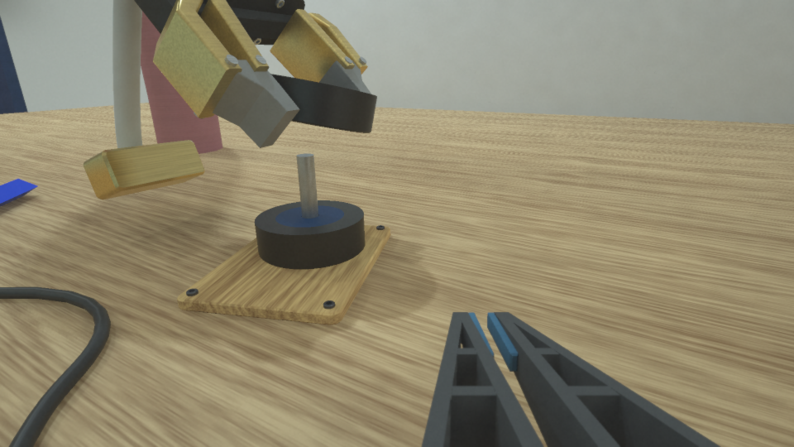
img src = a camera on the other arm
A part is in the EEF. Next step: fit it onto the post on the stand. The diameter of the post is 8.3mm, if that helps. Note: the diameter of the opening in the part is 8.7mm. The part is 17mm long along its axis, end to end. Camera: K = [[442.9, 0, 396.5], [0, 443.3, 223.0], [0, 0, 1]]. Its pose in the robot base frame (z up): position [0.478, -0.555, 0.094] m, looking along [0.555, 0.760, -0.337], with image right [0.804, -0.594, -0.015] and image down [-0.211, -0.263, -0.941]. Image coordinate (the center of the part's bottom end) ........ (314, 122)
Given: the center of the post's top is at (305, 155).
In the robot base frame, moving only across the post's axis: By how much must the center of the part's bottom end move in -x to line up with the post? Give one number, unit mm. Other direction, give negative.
6
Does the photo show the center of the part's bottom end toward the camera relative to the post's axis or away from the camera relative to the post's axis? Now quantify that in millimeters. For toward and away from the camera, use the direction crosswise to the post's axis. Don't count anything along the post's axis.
Can't tell exactly from this view: somewhere between 3 mm toward and 8 mm away. A closer look or another angle would help.
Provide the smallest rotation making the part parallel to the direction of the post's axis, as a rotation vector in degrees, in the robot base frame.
[-2, -13, 0]
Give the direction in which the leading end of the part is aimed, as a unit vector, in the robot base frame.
[-0.22, 0.03, -0.97]
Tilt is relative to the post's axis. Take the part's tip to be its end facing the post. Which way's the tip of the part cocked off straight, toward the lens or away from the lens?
Toward
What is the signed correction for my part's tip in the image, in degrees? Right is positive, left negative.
12°
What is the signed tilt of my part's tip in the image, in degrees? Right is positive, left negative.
-12°
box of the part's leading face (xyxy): [255, 112, 370, 133]
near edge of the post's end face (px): (305, 156)
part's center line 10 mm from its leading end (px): (317, 101)
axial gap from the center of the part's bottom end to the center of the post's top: 15 mm
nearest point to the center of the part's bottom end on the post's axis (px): (302, 123)
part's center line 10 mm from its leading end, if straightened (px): (313, 101)
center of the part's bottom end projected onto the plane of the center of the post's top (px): (317, 154)
